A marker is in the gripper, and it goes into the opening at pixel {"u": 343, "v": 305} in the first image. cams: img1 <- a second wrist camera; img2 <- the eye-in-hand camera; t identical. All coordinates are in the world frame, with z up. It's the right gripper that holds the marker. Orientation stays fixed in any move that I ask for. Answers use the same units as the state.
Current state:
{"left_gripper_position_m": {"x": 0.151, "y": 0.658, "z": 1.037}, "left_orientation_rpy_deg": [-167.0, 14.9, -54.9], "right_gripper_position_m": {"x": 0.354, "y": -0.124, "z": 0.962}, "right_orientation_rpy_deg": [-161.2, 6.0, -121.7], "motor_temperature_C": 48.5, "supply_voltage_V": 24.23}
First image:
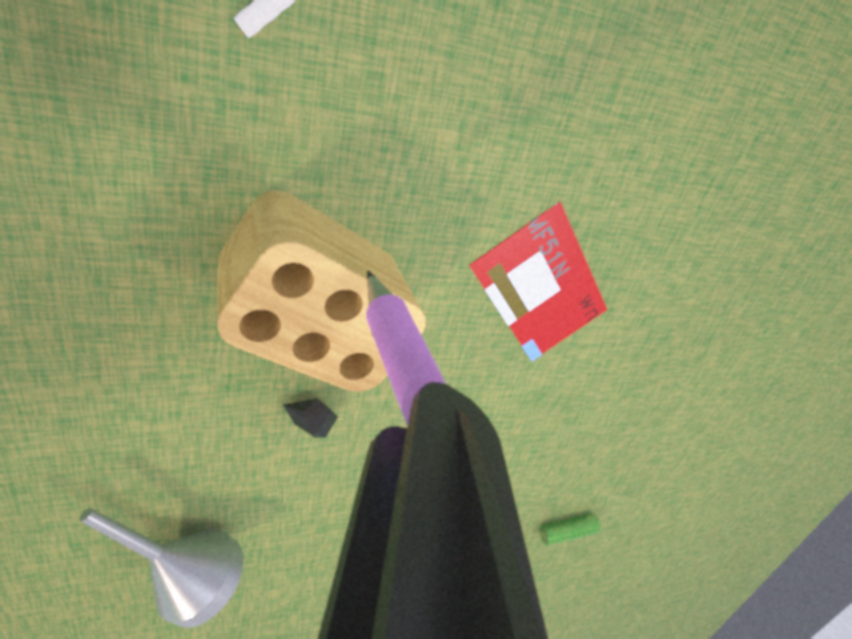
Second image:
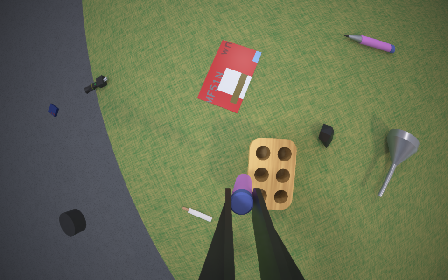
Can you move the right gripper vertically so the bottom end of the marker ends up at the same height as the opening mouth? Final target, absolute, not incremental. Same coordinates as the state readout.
{"x": 0.354, "y": -0.124, "z": 0.960}
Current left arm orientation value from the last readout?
[-167.0, 14.9, -54.9]
